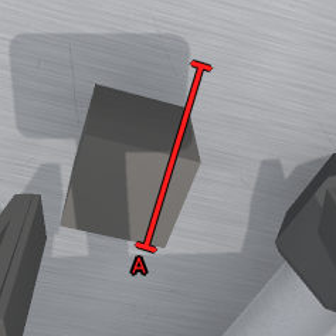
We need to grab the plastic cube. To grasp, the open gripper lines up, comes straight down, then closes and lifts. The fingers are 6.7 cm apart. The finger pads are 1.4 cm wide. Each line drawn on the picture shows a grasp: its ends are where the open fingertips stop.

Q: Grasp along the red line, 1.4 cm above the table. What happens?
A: It's held firmly, and lifts cleanly.
